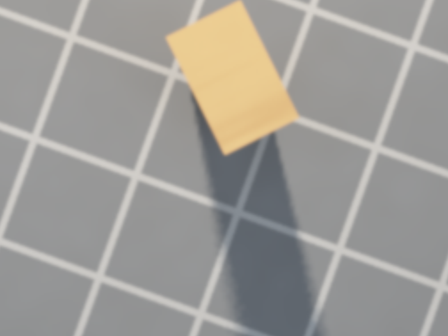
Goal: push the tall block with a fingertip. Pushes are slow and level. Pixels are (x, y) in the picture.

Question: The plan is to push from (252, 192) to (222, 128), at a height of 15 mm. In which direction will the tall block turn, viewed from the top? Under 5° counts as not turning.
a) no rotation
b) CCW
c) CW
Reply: c
